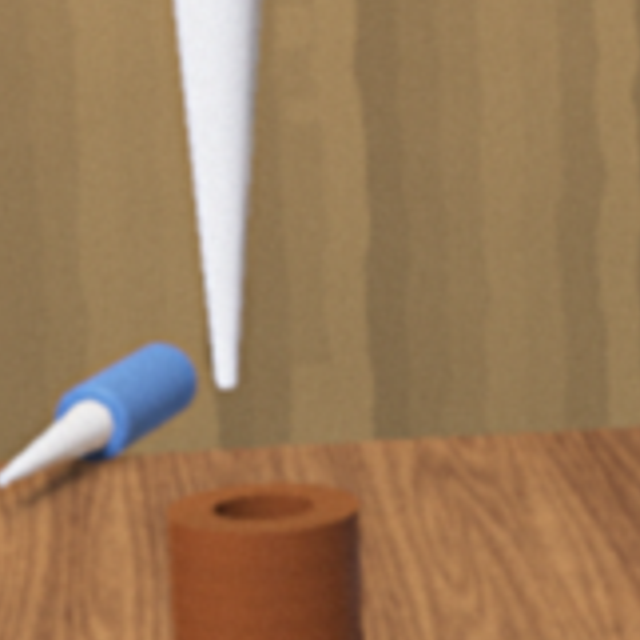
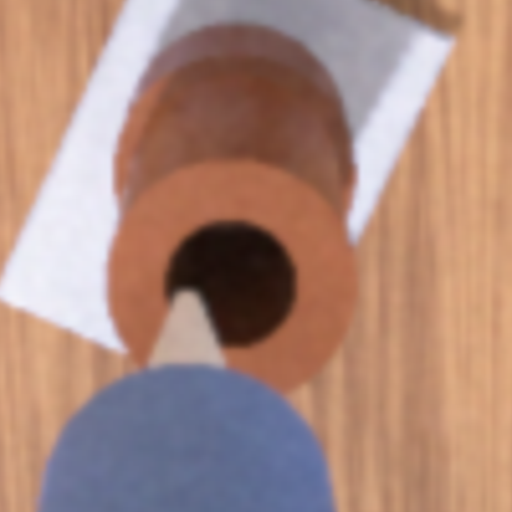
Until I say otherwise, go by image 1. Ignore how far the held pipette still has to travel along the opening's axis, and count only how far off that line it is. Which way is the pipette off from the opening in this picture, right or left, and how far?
Left, 3 mm
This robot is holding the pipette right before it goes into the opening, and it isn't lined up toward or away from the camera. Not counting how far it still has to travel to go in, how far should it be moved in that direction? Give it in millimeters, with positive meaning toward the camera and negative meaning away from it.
+2 mm
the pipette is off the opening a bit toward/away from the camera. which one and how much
away, 2 mm
